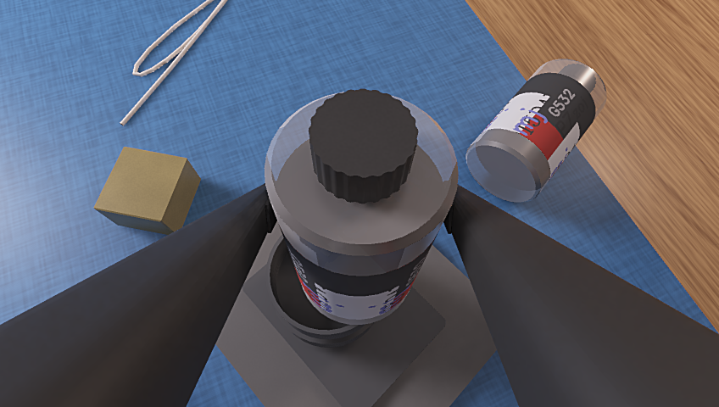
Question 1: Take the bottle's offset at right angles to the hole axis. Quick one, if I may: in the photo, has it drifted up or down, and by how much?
Down, 0.8 mm
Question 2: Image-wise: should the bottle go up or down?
Up
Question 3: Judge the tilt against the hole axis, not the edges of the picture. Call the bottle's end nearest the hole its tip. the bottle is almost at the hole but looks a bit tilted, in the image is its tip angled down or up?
its tip is angled down.
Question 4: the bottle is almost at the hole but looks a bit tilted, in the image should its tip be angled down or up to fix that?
its tip should be angled up.
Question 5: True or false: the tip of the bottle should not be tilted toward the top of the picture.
False
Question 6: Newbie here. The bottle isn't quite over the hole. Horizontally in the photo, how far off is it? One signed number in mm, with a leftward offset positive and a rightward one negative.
-12.9 mm
